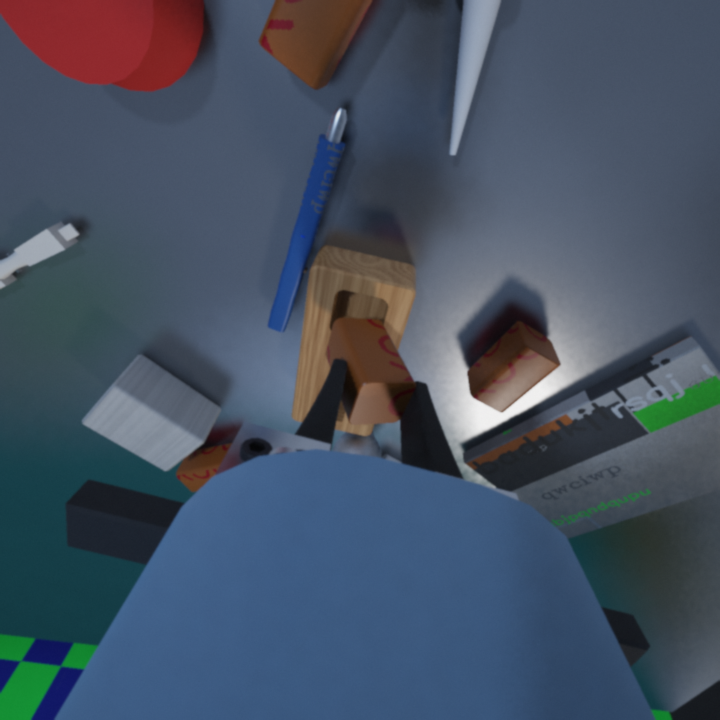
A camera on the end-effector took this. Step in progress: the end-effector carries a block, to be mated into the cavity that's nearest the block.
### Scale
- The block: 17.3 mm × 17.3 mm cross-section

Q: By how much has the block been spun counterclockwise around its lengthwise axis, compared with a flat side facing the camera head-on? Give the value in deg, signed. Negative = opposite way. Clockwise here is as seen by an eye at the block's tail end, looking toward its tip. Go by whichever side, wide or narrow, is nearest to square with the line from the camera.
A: -33
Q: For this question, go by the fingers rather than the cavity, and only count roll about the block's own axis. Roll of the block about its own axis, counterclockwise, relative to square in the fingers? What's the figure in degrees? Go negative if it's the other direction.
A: 0
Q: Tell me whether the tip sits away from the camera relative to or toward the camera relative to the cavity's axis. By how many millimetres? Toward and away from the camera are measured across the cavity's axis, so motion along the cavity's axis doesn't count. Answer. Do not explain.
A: away, 3.1 mm
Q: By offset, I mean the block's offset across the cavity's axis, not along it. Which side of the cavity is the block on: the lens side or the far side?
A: the far side
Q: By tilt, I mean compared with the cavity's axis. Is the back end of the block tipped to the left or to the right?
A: right
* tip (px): x=353, y=339
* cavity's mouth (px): x=358, y=317
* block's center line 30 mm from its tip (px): x=382, y=403
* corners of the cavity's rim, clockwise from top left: x=336, y=288, x=390, y=300, x=378, y=344, x=328, y=332
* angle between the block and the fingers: 26°
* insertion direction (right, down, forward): [0.11, -0.62, 0.78]
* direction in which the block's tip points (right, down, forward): [-0.28, -0.65, 0.71]
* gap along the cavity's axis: 9.0 mm
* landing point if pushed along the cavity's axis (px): x=356, y=324
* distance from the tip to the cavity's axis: 3.1 mm
